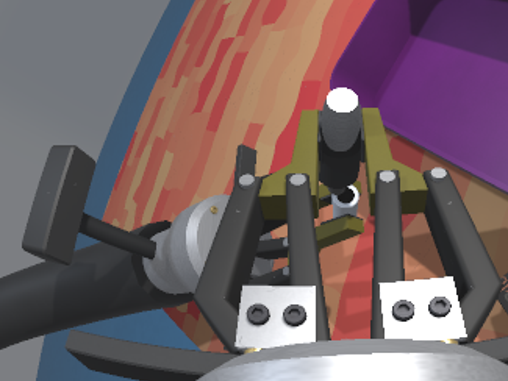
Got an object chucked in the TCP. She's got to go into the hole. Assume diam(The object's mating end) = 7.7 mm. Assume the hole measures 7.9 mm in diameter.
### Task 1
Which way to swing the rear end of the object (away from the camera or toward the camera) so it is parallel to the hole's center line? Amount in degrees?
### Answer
toward, 3°

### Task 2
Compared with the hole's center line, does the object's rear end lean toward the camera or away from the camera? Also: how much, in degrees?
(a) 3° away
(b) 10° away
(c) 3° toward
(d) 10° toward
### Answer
a

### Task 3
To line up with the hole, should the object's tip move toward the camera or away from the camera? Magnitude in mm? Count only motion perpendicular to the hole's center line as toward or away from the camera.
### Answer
toward, 3 mm

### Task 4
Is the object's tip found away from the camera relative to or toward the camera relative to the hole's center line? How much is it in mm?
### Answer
away, 3 mm

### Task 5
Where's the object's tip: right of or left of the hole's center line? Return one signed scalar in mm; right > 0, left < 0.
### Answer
-4

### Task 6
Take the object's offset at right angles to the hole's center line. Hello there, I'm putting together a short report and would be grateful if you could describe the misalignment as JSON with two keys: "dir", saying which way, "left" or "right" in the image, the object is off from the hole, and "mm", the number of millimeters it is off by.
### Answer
{"dir": "left", "mm": 4}

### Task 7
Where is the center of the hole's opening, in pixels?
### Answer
(345, 195)

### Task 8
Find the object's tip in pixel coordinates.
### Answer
(336, 189)

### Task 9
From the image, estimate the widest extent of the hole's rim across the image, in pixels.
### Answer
18 px

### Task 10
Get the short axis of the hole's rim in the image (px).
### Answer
16 px

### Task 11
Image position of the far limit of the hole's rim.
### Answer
(345, 187)

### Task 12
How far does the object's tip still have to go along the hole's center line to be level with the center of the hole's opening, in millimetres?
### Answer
0 mm

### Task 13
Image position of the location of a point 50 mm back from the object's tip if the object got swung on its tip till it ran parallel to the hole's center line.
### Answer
(335, 131)

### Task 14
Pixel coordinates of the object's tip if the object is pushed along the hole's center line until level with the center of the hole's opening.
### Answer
(336, 189)
